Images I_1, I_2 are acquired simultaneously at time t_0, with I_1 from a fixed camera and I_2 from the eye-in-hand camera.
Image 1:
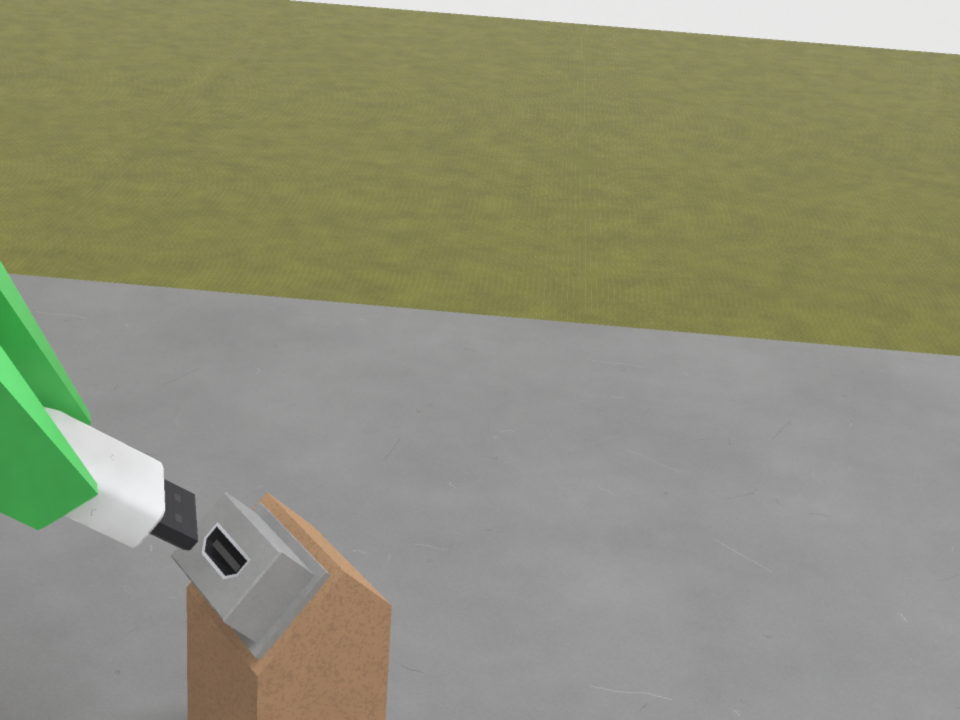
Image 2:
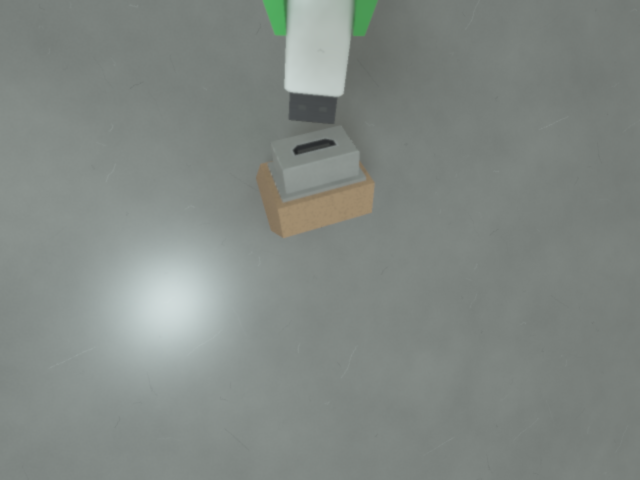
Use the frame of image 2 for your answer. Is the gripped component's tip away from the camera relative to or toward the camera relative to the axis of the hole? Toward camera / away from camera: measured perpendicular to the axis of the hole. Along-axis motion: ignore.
toward
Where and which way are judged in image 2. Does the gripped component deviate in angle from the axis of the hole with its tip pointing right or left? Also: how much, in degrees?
left, 8°
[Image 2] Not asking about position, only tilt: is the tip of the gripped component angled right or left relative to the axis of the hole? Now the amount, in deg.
left, 8°
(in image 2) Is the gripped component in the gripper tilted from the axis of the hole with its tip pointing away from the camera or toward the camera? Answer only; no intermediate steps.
toward
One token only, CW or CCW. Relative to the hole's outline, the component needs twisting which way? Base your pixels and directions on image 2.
CCW
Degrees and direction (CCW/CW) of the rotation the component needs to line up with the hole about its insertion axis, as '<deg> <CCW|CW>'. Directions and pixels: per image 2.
20 CCW
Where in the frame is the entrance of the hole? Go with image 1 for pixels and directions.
[223, 553]
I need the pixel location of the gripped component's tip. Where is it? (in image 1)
[190, 525]
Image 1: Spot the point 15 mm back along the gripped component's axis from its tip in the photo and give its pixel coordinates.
[121, 491]
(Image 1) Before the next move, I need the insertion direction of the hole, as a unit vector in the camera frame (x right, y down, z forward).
[0.56, 0.53, 0.64]
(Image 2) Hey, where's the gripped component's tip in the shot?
[311, 119]
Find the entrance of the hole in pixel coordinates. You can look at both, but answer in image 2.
[313, 146]
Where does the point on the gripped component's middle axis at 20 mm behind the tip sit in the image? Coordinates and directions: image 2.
[317, 48]
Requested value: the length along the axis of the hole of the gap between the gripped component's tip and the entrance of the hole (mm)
10.4 mm
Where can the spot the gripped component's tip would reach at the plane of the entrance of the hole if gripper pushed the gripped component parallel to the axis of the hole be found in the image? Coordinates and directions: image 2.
[313, 147]
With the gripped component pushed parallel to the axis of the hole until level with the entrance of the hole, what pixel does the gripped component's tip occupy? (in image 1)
[227, 550]
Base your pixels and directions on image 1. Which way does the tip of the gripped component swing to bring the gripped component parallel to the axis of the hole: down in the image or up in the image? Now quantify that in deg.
down, 7°
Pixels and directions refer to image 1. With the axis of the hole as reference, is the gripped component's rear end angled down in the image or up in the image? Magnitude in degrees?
down, 7°
